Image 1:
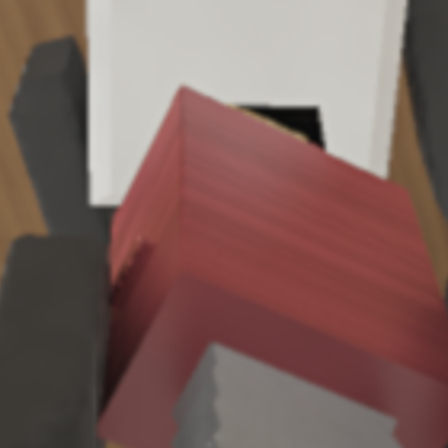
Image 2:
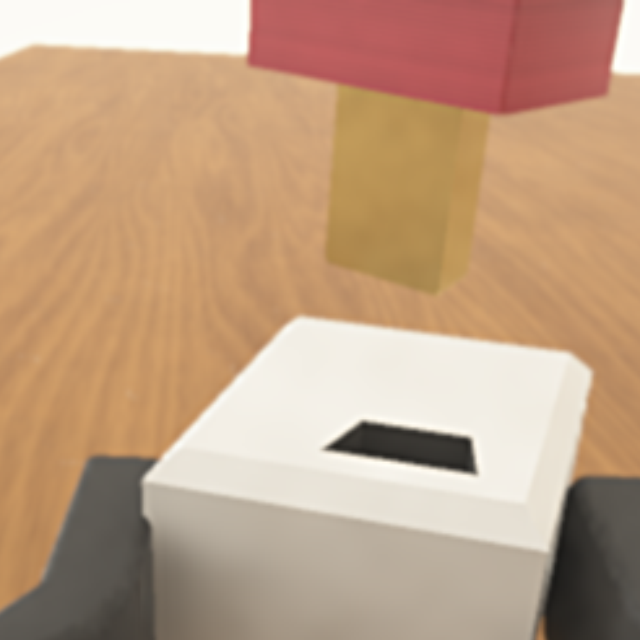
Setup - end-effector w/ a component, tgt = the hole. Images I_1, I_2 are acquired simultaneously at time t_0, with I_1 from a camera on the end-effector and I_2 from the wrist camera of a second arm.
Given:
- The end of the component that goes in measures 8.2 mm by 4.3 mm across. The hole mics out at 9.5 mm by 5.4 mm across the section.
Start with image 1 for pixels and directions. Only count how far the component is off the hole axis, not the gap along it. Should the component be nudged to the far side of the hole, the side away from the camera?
Yes

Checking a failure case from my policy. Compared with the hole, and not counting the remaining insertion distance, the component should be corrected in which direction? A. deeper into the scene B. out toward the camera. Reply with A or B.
A

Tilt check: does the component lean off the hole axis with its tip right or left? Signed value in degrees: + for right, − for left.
-1

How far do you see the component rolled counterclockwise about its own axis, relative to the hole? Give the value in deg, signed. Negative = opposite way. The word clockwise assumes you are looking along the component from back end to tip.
-24

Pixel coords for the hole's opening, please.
(272, 137)

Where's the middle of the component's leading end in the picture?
(253, 144)

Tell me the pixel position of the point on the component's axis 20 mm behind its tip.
(267, 273)

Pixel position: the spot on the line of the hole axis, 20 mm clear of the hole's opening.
(282, 253)

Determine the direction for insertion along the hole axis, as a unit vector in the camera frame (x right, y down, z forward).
[0.02, -0.56, 0.82]

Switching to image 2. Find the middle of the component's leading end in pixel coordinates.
(402, 272)

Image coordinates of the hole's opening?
(407, 444)

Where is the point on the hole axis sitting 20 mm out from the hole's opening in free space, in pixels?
(444, 84)

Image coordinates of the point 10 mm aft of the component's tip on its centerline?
(422, 86)

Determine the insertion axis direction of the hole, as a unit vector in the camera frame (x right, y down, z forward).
[-0.03, 0.83, 0.55]

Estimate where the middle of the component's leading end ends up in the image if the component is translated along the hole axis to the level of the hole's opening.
(388, 420)

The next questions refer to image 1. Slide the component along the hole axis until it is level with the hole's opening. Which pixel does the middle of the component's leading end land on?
(250, 97)

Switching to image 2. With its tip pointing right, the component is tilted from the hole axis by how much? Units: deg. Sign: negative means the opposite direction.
-1

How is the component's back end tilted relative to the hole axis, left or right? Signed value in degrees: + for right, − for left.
+1
